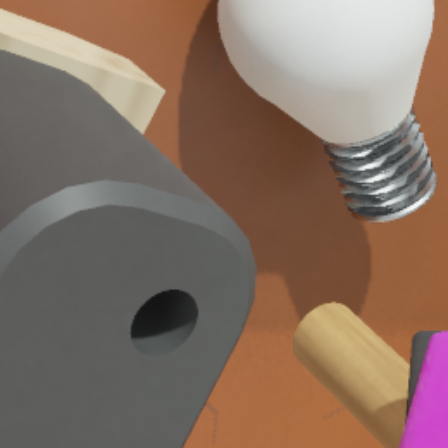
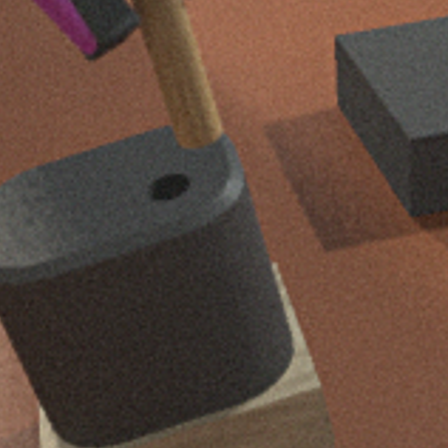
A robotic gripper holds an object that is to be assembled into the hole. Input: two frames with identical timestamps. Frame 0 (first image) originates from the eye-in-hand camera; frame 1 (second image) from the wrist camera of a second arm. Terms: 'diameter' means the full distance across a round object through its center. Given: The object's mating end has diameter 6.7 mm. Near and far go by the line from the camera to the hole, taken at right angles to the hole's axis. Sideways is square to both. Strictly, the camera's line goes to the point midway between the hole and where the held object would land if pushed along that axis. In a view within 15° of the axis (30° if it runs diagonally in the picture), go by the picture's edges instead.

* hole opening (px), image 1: (164, 322)
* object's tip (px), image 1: (323, 334)
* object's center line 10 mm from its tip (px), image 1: (379, 388)
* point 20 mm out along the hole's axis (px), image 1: (262, 431)
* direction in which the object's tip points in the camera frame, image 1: [-0.58, -0.30, 0.76]
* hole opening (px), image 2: (168, 187)
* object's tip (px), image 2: (199, 135)
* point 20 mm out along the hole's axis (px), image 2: (129, 76)
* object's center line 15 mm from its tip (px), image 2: (170, 42)
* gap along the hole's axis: 12 mm
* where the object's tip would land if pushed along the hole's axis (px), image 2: (221, 202)
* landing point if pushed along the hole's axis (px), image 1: (263, 276)
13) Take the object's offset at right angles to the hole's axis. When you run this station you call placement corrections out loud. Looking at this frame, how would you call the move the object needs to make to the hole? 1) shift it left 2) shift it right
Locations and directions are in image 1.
1
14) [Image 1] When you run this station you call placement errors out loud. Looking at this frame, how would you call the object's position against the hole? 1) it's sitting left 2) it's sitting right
2
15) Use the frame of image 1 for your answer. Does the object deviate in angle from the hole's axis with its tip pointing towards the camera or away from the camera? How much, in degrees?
0.0°
